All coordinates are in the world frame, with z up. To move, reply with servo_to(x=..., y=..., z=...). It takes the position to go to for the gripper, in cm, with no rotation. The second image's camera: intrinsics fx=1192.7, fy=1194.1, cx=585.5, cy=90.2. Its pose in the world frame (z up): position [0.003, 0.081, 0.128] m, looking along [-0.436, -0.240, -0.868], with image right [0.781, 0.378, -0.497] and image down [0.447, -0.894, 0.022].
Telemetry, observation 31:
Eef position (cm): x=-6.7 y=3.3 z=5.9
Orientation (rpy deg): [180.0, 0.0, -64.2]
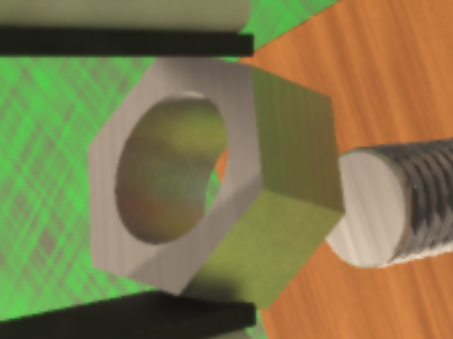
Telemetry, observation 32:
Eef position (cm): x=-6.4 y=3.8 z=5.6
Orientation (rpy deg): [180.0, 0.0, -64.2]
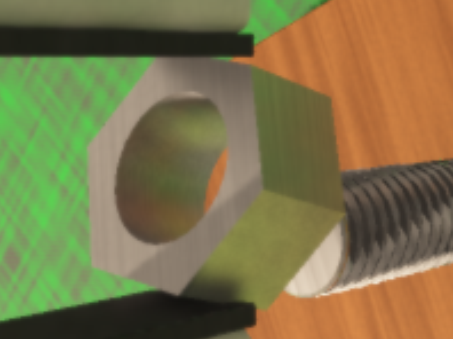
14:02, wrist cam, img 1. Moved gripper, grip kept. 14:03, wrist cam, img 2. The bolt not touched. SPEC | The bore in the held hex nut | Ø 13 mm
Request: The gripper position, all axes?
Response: x=-6.4 y=3.8 z=5.6

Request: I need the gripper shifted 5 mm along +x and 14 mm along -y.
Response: servo_to(x=-5.9, y=2.4, z=5.6)

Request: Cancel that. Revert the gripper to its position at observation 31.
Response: servo_to(x=-6.7, y=3.3, z=5.9)
